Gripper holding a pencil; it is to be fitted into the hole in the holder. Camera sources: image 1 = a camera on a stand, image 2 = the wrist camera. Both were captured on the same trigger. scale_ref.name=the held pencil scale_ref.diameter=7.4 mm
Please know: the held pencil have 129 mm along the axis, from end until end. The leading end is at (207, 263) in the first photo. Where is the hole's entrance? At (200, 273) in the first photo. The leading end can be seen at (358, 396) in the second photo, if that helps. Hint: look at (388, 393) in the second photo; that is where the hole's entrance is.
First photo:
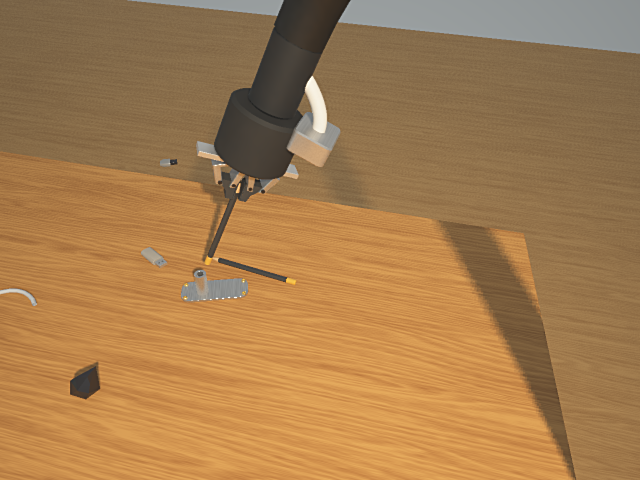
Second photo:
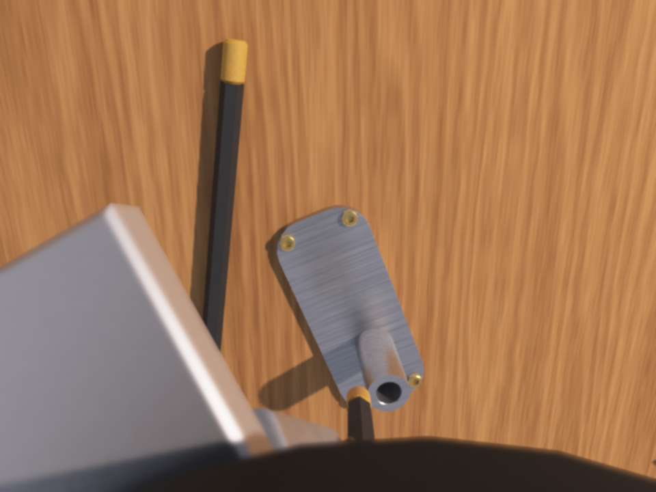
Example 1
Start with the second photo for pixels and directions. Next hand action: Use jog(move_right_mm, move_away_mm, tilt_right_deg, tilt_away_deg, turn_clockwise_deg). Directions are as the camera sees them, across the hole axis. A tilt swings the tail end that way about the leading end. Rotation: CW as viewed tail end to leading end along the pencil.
jog(9.9, 7.9, 1, 22, 0)
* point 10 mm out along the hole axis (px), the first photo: (199, 267)
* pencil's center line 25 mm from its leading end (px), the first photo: (213, 248)
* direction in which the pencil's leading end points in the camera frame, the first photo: [-0.42, 0.73, 0.54]
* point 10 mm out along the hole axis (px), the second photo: (394, 412)
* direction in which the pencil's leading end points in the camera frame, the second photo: [0.04, -0.03, 1.00]
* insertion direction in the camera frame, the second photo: [-0.09, -0.38, 0.92]
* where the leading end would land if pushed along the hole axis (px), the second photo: (354, 381)
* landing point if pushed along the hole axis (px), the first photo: (207, 268)
